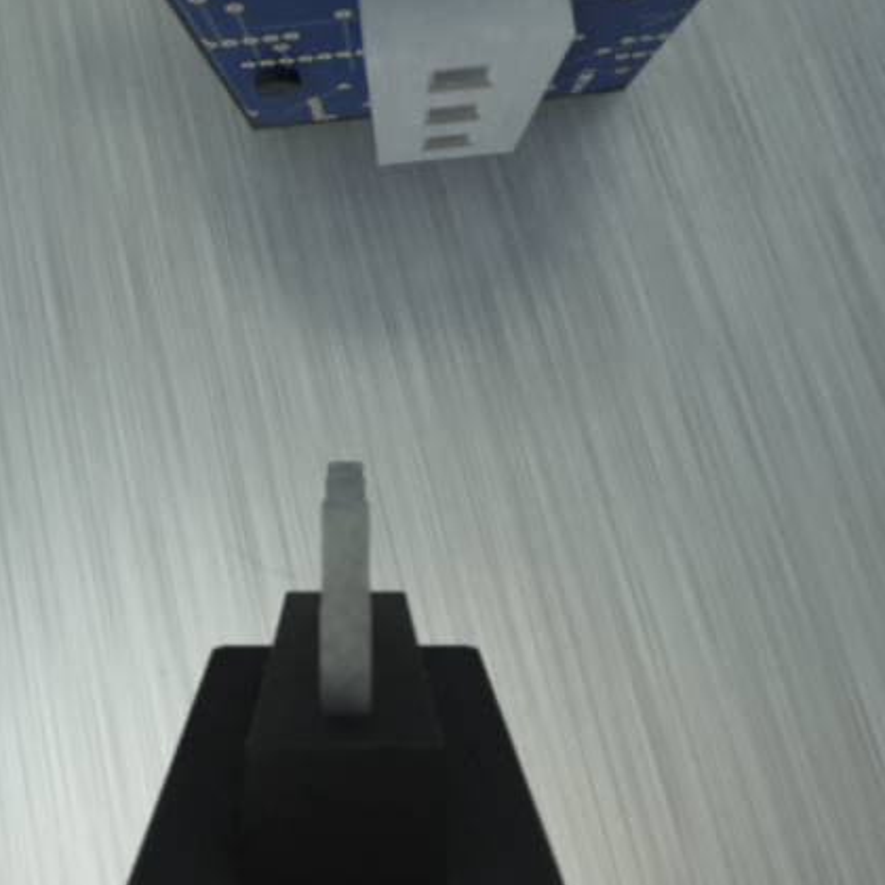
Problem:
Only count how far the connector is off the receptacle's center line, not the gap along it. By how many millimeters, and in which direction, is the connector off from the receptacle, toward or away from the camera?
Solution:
7.9 mm toward the camera

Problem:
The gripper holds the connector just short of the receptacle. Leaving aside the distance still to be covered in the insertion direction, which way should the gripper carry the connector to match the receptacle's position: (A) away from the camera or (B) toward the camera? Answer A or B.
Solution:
A

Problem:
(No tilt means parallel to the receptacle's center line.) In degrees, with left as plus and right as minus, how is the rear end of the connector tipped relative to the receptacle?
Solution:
+5°

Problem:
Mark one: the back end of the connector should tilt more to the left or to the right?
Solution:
right

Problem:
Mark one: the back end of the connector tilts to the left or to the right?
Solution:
left

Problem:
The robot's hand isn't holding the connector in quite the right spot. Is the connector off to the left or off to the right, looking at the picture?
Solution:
It's off to the left.
